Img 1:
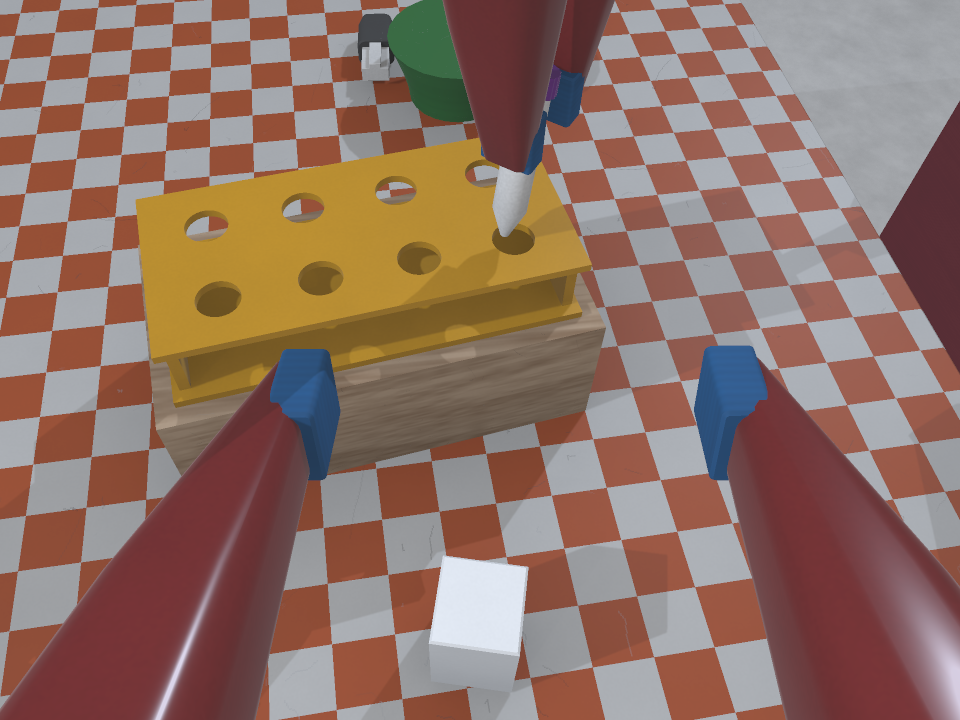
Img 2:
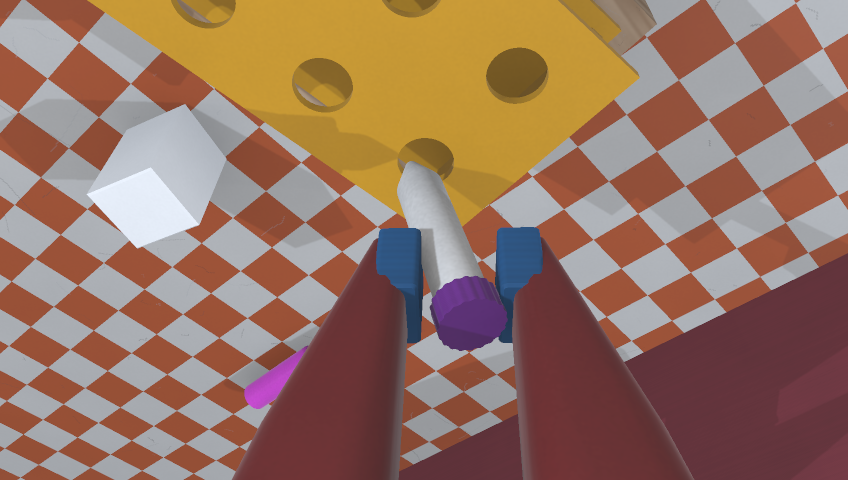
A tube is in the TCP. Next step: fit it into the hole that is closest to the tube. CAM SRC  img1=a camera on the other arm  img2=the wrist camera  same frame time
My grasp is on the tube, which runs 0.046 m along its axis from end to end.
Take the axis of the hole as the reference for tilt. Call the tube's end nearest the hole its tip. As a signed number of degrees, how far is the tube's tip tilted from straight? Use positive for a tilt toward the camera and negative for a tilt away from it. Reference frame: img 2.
-2°
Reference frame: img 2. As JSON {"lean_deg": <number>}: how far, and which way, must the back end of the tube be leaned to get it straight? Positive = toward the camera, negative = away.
{"lean_deg": -2}
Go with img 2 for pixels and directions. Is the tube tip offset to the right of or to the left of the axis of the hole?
left
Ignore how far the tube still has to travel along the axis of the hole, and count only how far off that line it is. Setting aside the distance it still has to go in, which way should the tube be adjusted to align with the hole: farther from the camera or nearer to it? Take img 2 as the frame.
Farther
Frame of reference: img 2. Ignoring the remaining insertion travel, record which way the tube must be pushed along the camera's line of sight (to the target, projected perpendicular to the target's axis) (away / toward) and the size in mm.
Away, 1 mm
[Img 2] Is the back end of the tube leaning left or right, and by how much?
Right, 15°
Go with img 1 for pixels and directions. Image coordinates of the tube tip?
(504, 234)
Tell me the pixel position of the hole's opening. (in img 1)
(513, 238)
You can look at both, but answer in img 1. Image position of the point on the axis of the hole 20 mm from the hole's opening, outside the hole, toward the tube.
(518, 184)
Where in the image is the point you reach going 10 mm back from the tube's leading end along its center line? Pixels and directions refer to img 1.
(510, 202)
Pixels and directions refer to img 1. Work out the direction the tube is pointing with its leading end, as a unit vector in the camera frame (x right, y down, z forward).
[-0.14, 0.74, 0.66]
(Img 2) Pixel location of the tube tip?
(411, 165)
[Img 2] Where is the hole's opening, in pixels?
(425, 162)
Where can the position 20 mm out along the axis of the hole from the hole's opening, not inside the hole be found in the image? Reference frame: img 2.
(422, 223)
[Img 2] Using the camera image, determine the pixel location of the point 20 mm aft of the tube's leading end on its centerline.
(434, 225)
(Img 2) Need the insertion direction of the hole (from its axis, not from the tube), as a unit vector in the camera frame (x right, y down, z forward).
[0.03, -0.65, 0.76]
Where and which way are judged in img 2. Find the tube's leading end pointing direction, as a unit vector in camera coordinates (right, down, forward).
[-0.22, -0.62, 0.75]
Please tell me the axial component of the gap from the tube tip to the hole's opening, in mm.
3
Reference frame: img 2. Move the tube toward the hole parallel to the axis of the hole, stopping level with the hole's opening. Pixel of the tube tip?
(411, 156)
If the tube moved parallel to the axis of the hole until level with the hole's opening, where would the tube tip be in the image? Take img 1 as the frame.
(503, 243)
